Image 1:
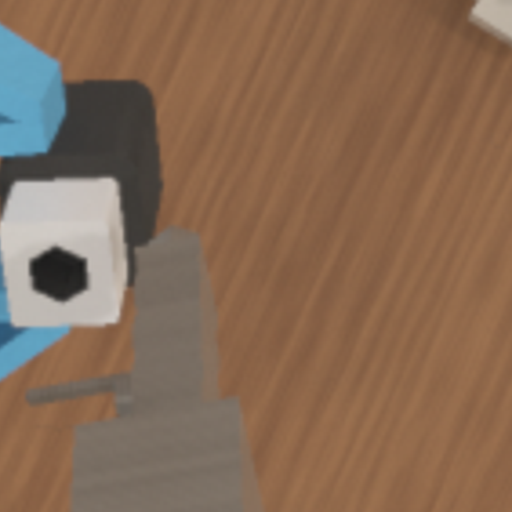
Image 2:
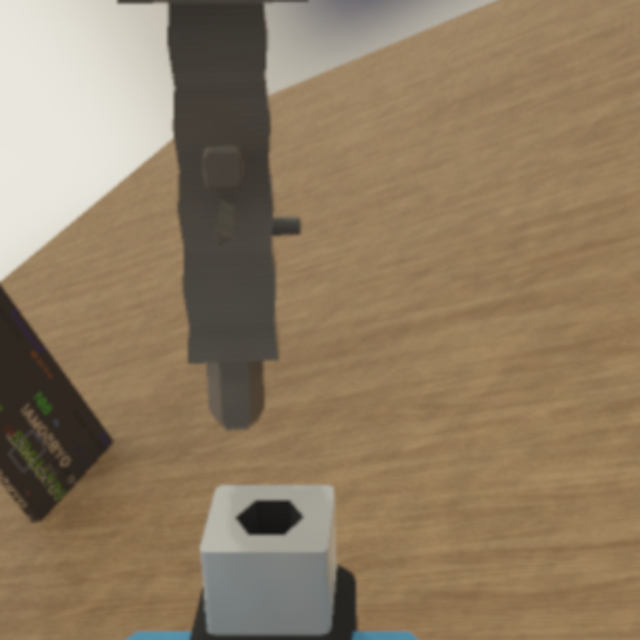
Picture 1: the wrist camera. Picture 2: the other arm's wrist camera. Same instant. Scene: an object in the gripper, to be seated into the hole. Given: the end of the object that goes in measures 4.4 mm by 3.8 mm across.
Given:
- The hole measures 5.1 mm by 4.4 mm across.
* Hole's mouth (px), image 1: (59, 274)
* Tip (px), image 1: (176, 243)
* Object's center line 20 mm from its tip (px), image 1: (177, 385)
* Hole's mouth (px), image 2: (269, 517)
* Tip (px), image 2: (237, 422)
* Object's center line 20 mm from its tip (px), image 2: (225, 174)
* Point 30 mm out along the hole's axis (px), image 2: (246, 114)
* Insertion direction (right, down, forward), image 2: [0.00, 0.91, 0.40]
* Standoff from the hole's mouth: 2 mm
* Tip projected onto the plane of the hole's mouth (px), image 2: (239, 447)
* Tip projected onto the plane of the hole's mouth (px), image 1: (179, 229)
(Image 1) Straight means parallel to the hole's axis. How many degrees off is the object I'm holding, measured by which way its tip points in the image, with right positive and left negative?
-4°
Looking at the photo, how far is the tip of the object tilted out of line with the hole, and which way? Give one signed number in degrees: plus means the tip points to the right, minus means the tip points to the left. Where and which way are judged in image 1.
-4°
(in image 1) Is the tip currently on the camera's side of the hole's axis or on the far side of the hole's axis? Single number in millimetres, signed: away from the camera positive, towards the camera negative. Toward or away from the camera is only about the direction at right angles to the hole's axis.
-6
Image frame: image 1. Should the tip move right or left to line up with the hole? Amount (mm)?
8 mm left
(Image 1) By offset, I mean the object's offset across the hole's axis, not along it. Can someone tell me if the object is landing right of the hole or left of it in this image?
It's landing right of it.
